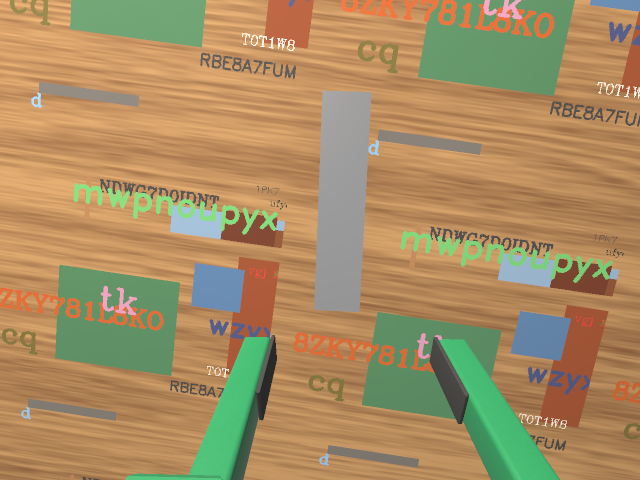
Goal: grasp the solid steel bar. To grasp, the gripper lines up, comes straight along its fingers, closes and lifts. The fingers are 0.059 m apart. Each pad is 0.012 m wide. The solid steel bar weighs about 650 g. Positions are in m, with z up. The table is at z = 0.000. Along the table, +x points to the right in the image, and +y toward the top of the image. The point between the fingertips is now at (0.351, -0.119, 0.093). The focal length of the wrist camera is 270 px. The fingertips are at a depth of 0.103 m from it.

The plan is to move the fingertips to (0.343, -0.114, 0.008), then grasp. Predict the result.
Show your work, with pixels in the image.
Open fingertips: (288, 281) and (373, 281)
Their height above the table: 0.008 m
Way in: clear.
The fingers overlap it by 0.015 m from their tips.
Width at the pads: 0.030 m
Once gripped, the pads press on it about 5° from head-on.
Weight: about 650 g
Center of mass: (340, 206)
That's more twist than the pads can resist.
Answer: It swings in the fingers, since they grip too far from its center of mass.
